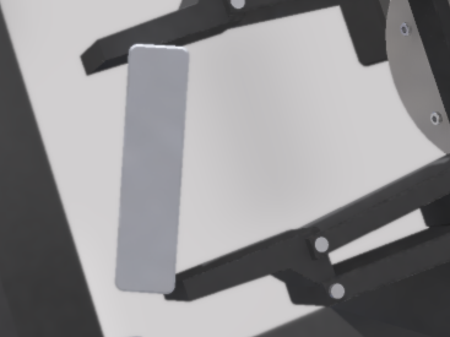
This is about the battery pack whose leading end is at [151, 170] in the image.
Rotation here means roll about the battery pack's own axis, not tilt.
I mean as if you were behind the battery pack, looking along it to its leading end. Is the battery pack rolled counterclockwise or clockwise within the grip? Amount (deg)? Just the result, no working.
counterclockwise, 23°
